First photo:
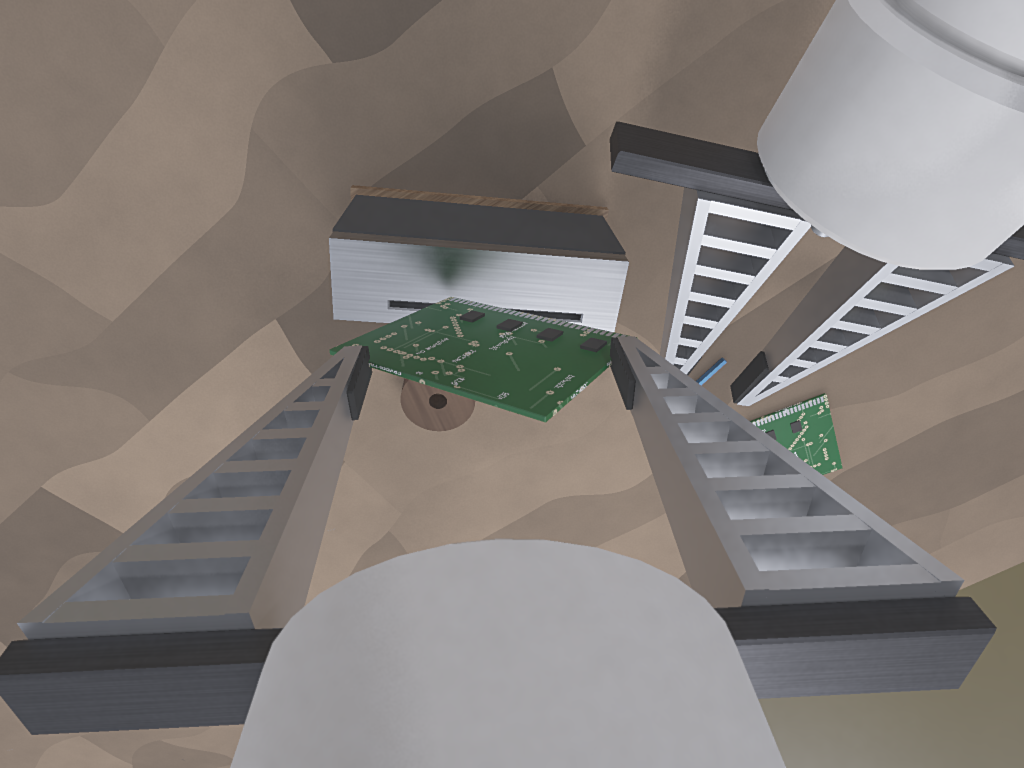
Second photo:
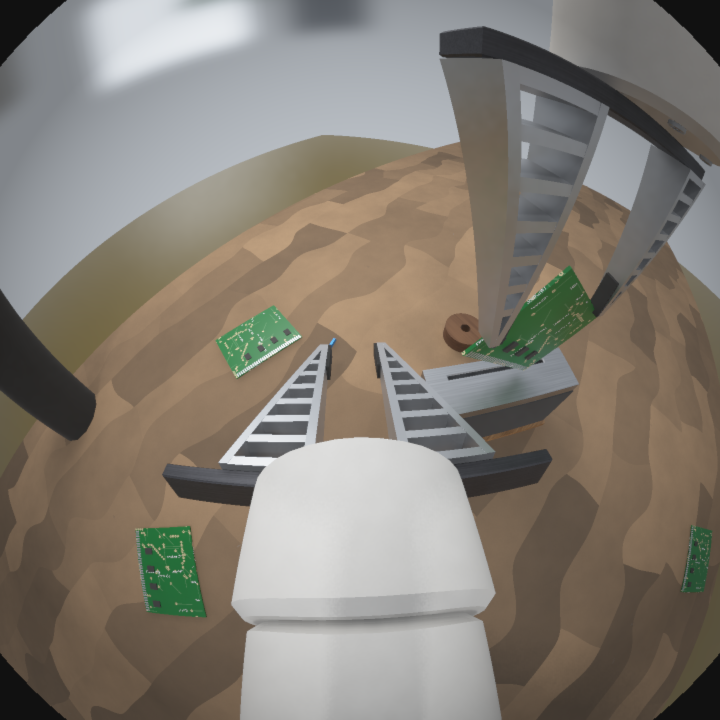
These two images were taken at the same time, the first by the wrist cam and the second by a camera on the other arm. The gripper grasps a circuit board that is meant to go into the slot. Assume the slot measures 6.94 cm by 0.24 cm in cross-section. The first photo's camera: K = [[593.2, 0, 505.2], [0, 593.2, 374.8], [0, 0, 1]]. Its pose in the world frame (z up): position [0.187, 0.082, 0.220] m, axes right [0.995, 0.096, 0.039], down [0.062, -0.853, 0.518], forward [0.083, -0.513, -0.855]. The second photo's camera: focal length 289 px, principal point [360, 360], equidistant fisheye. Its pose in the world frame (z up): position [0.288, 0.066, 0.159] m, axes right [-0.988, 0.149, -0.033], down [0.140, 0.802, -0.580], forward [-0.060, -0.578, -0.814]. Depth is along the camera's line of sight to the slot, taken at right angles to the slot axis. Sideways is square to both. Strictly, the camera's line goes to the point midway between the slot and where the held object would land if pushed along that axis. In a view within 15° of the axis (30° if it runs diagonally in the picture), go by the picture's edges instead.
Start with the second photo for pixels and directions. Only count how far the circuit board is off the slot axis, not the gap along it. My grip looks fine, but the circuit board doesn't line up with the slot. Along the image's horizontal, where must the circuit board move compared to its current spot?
To the right of it.
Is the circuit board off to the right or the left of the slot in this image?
The left
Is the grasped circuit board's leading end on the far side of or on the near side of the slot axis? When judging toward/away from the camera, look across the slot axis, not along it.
near side
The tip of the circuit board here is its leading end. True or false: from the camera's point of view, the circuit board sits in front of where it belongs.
True
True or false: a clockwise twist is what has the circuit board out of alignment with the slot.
False
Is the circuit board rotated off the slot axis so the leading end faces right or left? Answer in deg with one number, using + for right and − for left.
-23
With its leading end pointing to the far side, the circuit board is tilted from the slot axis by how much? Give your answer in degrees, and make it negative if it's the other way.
-27
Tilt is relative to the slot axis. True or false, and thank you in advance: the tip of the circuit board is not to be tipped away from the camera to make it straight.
False
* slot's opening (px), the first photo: [486, 311]
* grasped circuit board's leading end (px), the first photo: [536, 317]
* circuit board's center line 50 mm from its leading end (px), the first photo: [440, 373]
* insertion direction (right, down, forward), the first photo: [-0.04, -0.52, 0.85]
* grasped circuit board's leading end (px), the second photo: [498, 363]
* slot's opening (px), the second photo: [500, 368]
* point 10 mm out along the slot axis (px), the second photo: [506, 358]
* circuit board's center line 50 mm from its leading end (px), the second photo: [578, 303]
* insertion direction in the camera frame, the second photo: [0.03, 0.58, 0.81]
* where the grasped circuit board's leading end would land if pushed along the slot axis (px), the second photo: [484, 386]
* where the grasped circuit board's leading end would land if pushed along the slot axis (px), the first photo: [531, 289]
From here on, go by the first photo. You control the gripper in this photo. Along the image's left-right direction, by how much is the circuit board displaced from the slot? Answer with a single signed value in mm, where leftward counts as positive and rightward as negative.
-16.7 mm
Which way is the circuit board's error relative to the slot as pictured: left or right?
Right
